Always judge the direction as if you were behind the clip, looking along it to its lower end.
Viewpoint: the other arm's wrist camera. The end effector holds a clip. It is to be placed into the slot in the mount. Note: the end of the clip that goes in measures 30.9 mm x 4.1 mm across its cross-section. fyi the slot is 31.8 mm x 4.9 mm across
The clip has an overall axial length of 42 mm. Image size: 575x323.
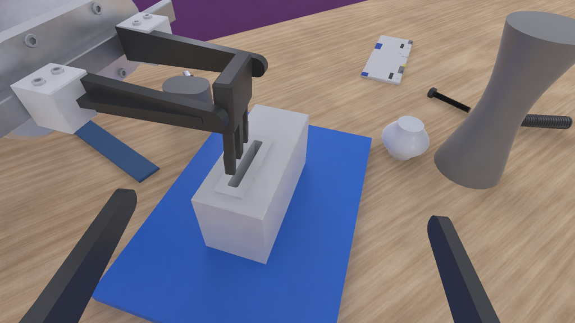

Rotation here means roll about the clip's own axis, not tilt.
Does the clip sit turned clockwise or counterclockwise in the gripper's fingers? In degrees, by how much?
counterclockwise, 11°
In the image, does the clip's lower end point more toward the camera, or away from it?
away
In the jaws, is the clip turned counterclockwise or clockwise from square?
counterclockwise
